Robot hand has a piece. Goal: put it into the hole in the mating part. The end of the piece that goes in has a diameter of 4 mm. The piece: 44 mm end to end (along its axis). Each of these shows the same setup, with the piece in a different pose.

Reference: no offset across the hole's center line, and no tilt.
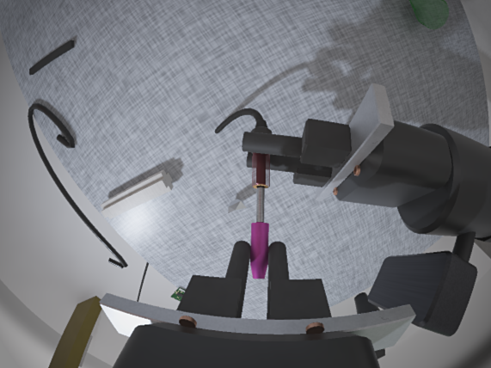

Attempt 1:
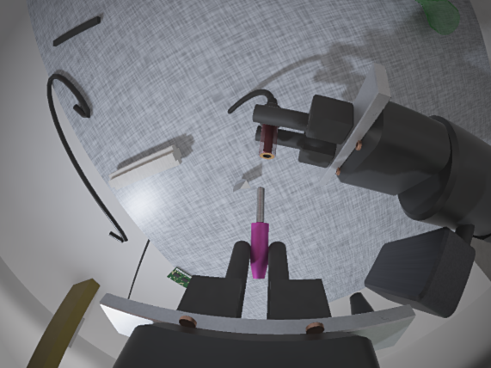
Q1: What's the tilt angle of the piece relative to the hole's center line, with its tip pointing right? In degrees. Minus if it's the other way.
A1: -5.4

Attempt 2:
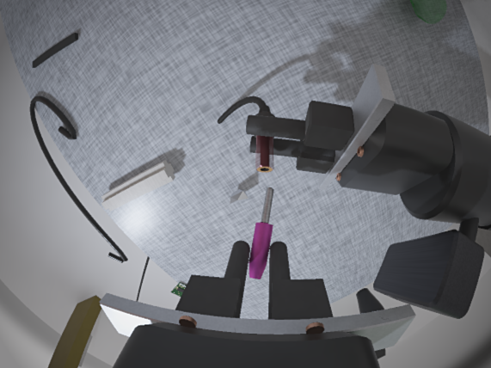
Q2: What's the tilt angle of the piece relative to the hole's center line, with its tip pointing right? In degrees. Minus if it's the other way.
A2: +8.5
